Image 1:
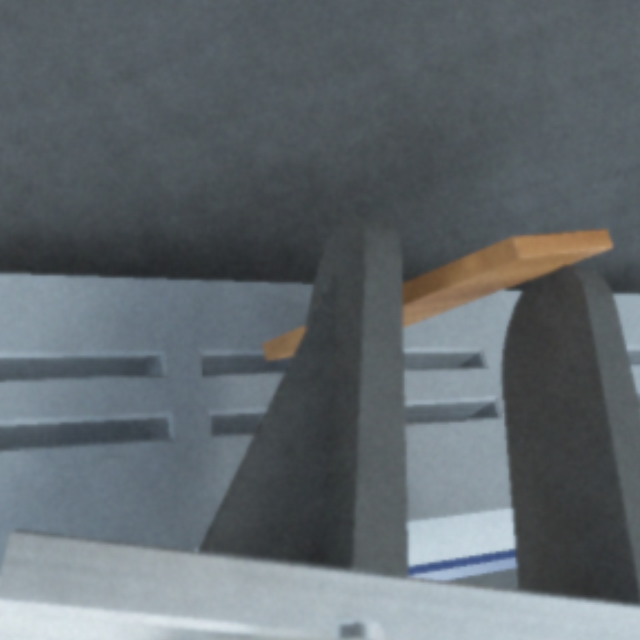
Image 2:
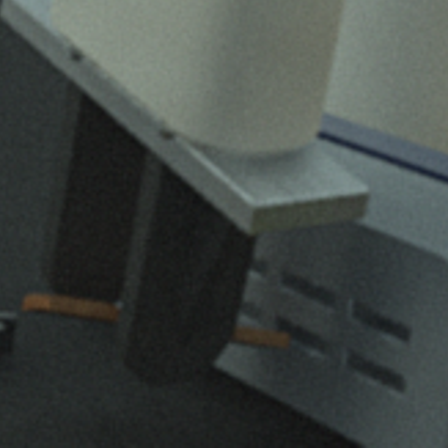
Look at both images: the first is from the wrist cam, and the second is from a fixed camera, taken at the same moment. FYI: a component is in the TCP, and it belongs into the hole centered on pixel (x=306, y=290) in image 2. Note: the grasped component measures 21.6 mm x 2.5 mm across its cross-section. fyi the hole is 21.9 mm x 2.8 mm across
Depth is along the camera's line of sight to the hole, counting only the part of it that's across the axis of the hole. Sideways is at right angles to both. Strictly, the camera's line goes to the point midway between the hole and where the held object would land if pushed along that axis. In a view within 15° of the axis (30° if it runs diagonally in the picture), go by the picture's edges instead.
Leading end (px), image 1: [318, 342]
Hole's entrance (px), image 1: [285, 419]
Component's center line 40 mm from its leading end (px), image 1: [530, 257]
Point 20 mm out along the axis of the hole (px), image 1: [350, 364]
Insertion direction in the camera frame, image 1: [-0.50, 0.53, 0.69]
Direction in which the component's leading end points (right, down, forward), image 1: [-0.70, 0.36, 0.61]
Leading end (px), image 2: [273, 341]
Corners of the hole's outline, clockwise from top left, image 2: [280, 270], [334, 295], [333, 310], [278, 285]
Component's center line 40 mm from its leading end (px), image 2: [65, 307]
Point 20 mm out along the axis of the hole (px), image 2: [209, 294]
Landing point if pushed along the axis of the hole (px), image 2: [284, 340]
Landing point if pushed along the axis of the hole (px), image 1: [311, 348]
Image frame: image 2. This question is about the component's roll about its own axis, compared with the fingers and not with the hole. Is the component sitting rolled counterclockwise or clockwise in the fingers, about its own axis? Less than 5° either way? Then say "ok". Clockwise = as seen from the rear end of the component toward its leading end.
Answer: Counterclockwise
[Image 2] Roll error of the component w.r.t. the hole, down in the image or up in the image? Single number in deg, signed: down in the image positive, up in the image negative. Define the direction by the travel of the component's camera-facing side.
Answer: -12
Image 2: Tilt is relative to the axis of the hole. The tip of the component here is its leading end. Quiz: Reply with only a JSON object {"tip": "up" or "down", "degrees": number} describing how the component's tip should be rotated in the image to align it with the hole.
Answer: {"tip": "up", "degrees": 11}
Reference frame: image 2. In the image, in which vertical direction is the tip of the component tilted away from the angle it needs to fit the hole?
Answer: Down
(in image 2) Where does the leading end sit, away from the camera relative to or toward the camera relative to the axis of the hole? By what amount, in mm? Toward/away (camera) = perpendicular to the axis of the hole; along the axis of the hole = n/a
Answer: Away, 8.8 mm
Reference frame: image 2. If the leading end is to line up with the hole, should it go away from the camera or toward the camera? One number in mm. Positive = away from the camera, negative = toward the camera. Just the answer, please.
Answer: -8.8
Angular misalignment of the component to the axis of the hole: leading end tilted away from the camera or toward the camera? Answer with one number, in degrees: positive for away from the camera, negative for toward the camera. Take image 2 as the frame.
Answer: -11
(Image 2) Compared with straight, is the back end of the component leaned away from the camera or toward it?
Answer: Away from the camera
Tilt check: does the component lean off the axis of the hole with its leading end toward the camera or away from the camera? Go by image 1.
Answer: Toward
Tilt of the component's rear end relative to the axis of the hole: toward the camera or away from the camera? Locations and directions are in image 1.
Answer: Away
